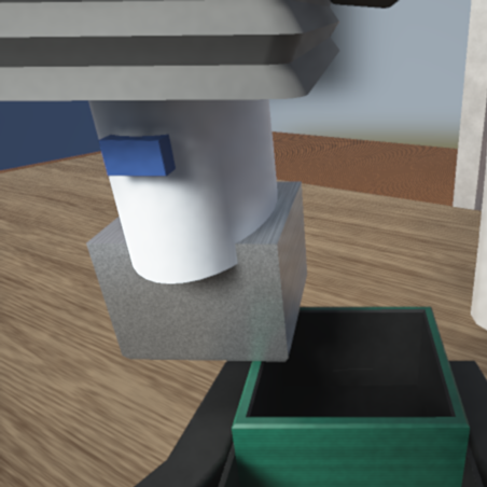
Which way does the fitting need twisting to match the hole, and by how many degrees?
Counterclockwise, 2°
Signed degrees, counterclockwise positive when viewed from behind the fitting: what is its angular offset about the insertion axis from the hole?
-2
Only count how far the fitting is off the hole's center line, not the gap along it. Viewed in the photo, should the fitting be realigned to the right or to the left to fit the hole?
Right
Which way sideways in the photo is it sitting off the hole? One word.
left
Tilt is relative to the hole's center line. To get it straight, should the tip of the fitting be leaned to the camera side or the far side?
Lean it 3° to the camera side.
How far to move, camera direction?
14.2 mm toward the camera.
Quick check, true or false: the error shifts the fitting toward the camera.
False
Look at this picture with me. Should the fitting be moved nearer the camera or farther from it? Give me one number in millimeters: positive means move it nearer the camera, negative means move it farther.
+14.2 mm
